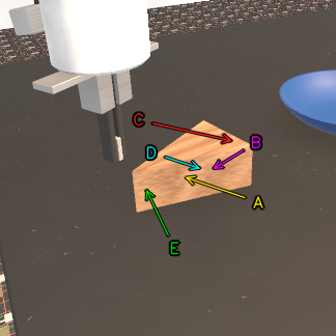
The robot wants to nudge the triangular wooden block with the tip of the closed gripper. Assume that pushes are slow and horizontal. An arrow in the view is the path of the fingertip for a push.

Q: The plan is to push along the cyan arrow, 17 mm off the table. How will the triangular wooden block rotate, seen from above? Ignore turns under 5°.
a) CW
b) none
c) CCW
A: b
